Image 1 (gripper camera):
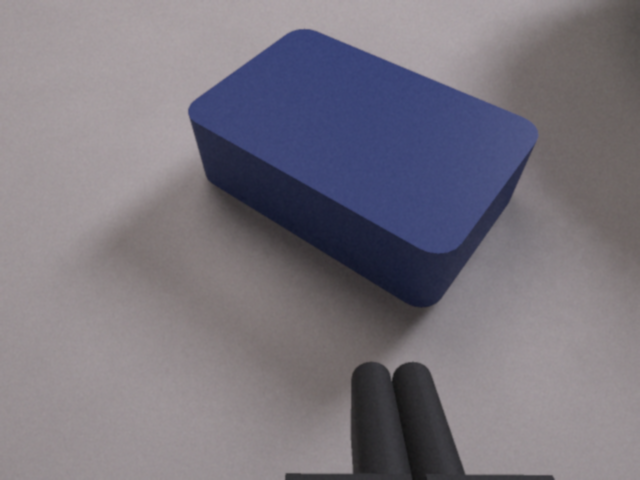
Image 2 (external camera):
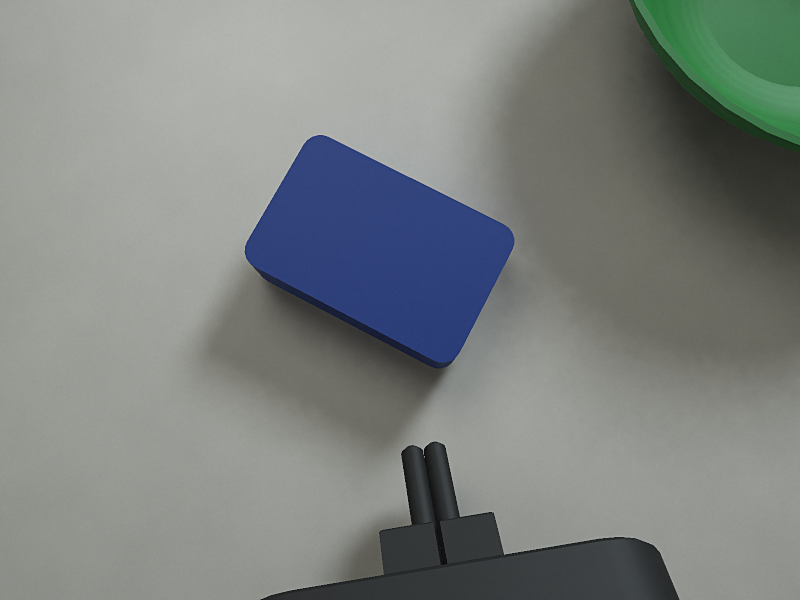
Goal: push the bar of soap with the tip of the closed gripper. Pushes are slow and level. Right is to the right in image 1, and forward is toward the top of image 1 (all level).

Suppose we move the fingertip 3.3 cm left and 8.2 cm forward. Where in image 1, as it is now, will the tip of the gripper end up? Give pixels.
(262, 140)

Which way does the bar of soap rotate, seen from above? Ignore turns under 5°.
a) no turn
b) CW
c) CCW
b

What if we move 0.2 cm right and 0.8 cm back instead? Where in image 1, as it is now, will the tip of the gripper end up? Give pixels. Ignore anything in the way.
(403, 439)

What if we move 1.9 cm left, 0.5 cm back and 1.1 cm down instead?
(303, 437)
